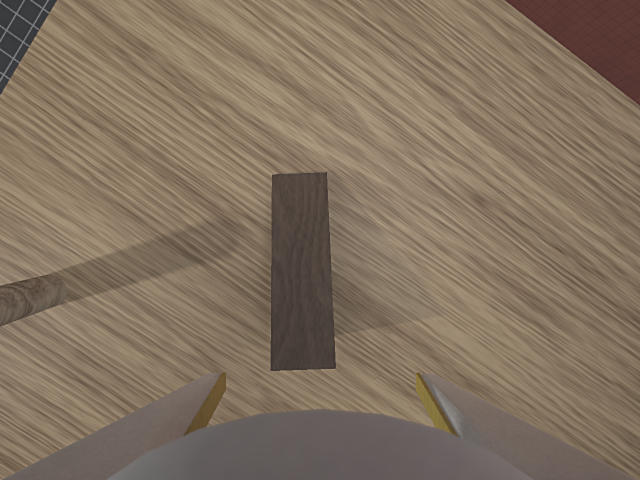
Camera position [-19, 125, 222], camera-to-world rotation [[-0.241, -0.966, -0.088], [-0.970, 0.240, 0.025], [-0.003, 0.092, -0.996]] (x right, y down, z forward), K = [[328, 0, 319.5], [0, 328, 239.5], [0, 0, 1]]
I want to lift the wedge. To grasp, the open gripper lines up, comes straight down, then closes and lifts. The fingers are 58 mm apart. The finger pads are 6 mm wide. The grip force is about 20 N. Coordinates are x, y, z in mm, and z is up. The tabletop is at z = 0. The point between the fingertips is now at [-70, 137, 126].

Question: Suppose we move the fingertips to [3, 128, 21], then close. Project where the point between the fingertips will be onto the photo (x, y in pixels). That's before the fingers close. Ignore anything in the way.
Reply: [306, 175]

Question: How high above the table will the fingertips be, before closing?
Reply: 21 mm

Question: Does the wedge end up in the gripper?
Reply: No
